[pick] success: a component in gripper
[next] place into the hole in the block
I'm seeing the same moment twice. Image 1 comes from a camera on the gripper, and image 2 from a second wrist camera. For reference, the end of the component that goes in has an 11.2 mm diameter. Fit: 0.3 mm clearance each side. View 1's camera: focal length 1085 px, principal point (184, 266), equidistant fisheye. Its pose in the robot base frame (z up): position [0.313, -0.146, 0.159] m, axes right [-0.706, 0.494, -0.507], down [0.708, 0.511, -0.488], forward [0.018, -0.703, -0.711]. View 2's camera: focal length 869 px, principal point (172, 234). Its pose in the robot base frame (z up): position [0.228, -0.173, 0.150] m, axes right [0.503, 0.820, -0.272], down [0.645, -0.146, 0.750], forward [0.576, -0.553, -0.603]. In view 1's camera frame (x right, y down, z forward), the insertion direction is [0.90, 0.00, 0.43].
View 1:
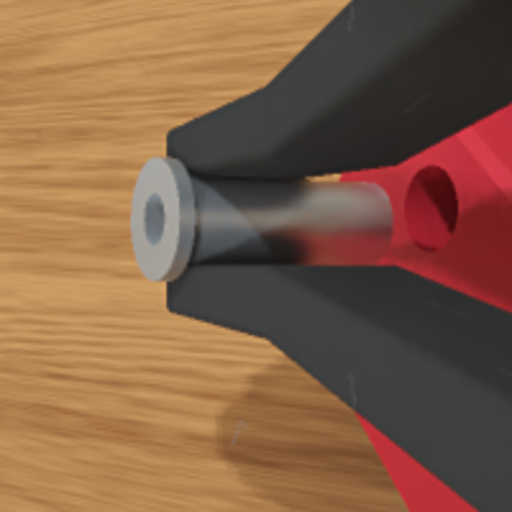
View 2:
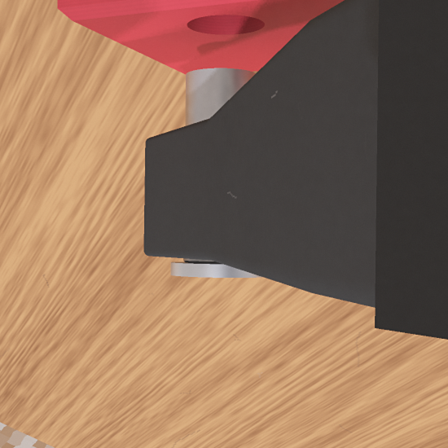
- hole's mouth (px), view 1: (430, 208)
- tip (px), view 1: (369, 223)
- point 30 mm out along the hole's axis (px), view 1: (234, 201)
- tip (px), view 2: (221, 75)
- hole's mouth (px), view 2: (225, 25)
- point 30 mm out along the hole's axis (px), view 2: (223, 222)
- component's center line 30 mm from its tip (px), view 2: (218, 264)
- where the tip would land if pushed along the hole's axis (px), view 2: (221, 34)
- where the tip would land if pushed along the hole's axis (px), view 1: (407, 224)

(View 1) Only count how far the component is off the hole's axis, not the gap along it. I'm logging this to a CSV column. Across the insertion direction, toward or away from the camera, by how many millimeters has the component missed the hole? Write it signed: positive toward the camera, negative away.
-5

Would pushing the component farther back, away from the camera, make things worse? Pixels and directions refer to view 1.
Yes

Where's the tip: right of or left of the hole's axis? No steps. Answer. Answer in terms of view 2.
left
